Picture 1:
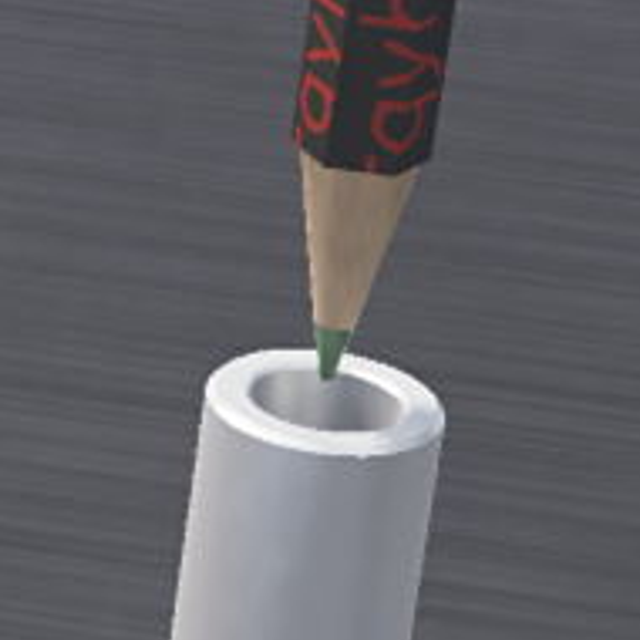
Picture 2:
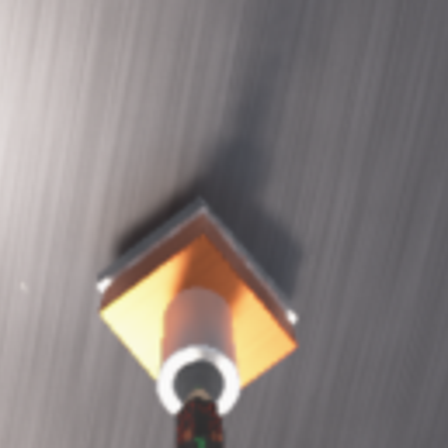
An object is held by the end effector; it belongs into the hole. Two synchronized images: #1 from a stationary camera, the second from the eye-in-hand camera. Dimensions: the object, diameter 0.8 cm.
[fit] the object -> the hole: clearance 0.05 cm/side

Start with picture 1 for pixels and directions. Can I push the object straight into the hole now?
Yes. It's lined up and straight, so guide it straight in.
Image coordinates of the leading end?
x=326, y=377
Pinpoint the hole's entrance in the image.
x=326, y=396
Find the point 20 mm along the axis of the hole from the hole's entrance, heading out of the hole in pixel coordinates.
x=375, y=71
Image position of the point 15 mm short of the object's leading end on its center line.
x=363, y=135
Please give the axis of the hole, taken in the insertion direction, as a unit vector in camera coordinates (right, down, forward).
[-0.16, 0.93, 0.34]
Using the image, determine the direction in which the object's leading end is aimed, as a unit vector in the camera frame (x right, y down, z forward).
[-0.16, 0.93, 0.34]
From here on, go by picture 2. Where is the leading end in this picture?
x=198, y=388
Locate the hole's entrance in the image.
x=198, y=384
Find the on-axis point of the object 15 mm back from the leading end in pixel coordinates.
x=199, y=420
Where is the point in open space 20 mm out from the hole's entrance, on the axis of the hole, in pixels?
x=199, y=428
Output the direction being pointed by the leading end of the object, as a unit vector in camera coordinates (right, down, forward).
[0.03, -0.03, 1.00]
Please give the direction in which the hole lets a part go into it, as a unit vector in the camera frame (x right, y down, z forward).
[0.03, -0.03, 1.00]
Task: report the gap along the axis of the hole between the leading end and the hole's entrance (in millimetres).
1.1 mm
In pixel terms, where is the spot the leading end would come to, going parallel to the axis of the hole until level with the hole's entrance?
x=198, y=386
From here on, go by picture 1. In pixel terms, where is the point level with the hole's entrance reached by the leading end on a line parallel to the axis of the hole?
x=323, y=395
